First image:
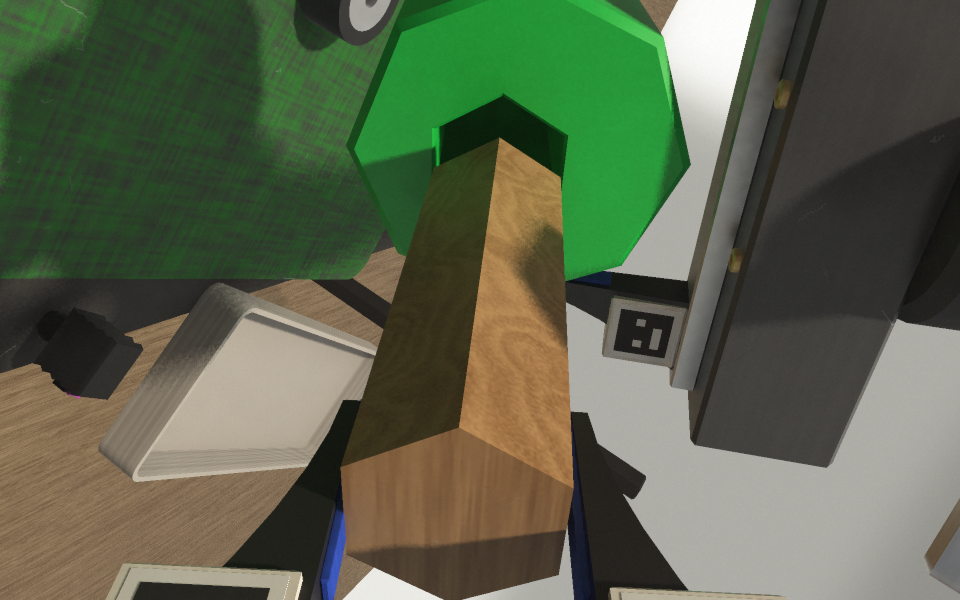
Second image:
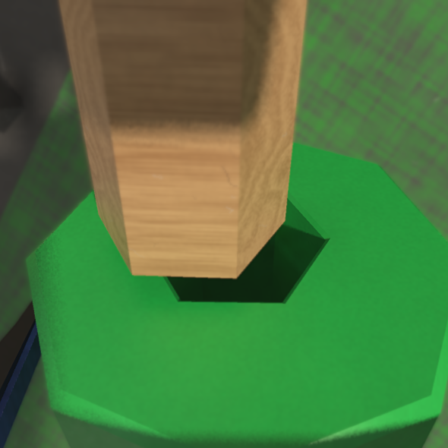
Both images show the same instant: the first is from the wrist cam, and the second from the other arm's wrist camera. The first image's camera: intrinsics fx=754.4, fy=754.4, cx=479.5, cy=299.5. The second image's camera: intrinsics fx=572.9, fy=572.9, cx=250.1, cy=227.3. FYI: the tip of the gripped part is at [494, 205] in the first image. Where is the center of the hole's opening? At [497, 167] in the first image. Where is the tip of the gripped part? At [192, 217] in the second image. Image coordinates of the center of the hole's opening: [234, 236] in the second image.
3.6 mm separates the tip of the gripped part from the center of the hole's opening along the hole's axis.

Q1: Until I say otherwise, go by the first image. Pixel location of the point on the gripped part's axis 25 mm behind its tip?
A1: [486, 271]
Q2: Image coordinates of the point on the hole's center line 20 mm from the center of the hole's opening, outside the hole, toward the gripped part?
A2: [497, 216]
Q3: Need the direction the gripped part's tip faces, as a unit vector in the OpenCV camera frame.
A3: [0.07, -0.54, 0.84]
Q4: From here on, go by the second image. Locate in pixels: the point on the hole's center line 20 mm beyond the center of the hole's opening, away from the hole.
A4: [233, 127]
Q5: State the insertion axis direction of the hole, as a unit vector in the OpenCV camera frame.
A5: [-0.01, 0.71, 0.70]
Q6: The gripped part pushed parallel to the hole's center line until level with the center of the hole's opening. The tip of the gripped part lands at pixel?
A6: [193, 234]
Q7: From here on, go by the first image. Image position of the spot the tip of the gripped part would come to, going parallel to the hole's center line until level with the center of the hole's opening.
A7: [494, 197]
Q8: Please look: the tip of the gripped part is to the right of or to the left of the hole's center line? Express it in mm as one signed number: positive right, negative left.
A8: 0
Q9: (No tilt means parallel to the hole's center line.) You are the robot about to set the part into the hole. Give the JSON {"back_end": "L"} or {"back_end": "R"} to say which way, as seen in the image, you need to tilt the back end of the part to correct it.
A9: {"back_end": "R"}
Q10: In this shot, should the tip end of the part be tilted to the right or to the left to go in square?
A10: It should be tilted to the left.
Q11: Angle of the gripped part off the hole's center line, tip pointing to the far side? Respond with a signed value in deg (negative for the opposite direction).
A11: 1.4
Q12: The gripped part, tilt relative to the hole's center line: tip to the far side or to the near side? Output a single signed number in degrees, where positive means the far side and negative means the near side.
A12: 1.4
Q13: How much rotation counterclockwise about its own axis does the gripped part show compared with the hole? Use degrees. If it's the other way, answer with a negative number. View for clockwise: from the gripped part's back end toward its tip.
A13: 0.0
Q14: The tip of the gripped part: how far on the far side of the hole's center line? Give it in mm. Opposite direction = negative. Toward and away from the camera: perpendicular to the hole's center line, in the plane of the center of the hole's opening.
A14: 6
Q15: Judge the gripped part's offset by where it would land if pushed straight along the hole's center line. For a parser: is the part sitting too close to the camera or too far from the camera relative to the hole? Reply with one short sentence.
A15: It is too far from the camera.
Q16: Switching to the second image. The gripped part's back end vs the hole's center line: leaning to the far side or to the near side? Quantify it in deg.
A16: 2.9° to the far side
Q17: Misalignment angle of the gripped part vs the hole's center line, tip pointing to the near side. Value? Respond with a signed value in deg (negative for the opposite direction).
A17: 2.9
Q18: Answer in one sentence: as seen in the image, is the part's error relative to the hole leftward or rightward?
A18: Its error is leftward.
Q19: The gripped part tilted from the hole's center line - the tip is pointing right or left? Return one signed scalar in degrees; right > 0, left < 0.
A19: -1.4
